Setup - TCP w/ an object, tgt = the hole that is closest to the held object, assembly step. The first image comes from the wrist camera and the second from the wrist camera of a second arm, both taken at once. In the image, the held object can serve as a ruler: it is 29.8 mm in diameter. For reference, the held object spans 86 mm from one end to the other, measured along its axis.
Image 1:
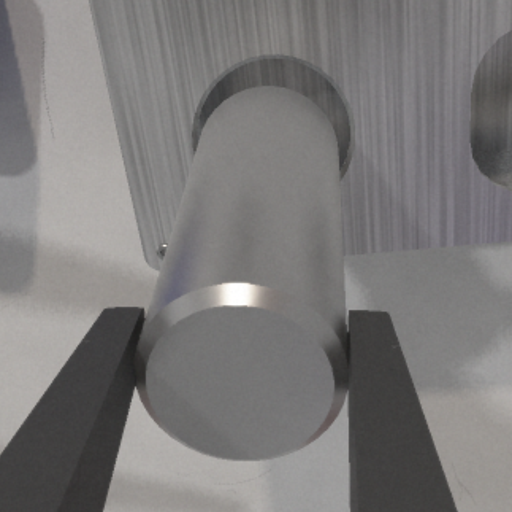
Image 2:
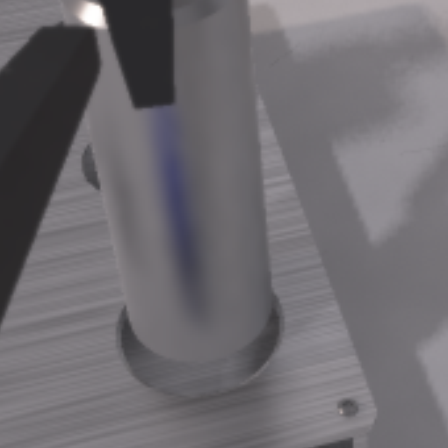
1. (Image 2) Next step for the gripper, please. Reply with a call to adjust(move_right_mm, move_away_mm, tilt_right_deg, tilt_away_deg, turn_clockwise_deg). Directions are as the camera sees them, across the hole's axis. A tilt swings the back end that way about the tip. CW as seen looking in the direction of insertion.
adjust(-0.8, 0.7, 0, 0, 0)

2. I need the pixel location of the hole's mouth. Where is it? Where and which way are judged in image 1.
[273, 139]

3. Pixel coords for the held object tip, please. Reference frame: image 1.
[268, 154]

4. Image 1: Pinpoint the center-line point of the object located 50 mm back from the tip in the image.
[254, 264]

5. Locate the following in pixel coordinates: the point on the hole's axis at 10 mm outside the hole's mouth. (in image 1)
[270, 156]

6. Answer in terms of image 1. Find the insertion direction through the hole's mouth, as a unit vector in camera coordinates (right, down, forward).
[0.10, -0.59, 0.80]

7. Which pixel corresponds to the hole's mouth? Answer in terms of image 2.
[200, 326]

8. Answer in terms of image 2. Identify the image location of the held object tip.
[201, 309]

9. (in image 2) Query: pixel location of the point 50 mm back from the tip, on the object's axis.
[175, 131]

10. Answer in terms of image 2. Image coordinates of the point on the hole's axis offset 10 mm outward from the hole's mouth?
[195, 296]

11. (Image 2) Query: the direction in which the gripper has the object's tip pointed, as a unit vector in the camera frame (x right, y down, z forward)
[0.02, 0.72, 0.69]

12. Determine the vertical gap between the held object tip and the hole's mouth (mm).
6.4 mm

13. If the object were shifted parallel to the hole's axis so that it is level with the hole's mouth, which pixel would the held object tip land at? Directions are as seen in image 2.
[204, 328]

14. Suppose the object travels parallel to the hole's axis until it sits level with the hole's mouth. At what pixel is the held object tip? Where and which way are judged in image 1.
[269, 143]

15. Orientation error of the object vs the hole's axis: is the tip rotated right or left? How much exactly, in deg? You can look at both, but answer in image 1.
0°
